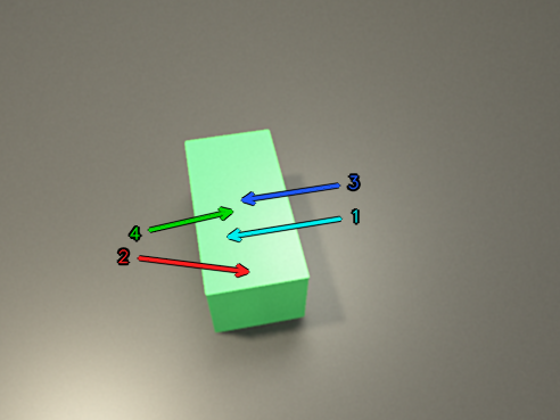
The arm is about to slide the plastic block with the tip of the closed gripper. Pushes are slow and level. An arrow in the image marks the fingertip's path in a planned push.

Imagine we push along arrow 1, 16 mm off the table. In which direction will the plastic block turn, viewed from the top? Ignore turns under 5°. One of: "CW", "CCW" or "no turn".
no turn
